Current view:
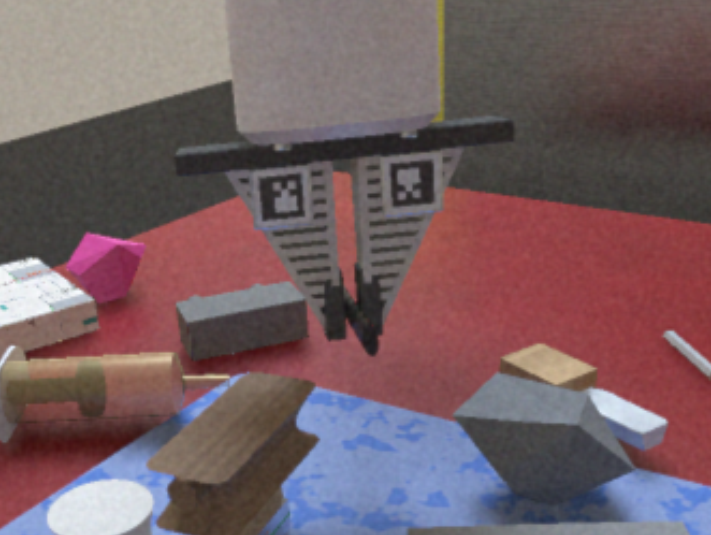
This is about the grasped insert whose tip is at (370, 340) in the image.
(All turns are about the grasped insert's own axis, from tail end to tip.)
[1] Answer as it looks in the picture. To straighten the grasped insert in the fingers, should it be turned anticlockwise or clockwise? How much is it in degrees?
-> 7° clockwise

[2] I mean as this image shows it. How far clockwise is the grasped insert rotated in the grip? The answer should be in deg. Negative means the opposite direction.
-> -7

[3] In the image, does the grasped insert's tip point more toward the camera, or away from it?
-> Toward
